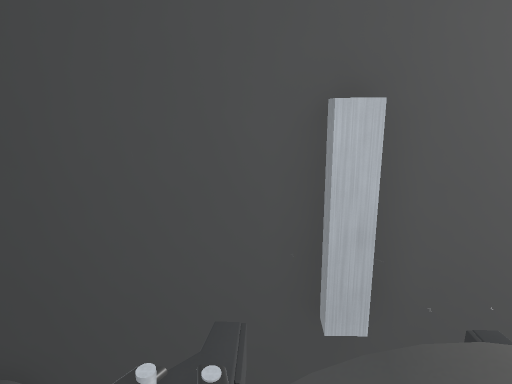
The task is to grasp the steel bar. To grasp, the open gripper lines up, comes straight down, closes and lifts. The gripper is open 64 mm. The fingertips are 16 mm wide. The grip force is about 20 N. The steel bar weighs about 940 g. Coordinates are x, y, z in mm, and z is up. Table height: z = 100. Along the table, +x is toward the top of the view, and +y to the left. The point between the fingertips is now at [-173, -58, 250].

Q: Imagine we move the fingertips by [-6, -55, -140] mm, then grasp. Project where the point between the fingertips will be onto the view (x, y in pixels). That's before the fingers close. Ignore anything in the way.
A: [381, 220]

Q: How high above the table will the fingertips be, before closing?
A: 9 mm

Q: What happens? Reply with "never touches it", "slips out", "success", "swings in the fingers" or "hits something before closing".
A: hits something before closing

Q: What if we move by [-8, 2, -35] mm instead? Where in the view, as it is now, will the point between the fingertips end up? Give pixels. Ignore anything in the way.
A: [325, 305]

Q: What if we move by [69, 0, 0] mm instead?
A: [372, 116]

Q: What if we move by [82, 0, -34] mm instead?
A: [344, 72]

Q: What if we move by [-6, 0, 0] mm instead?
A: [351, 366]

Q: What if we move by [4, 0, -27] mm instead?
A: [335, 291]

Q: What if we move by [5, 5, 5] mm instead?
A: [341, 346]
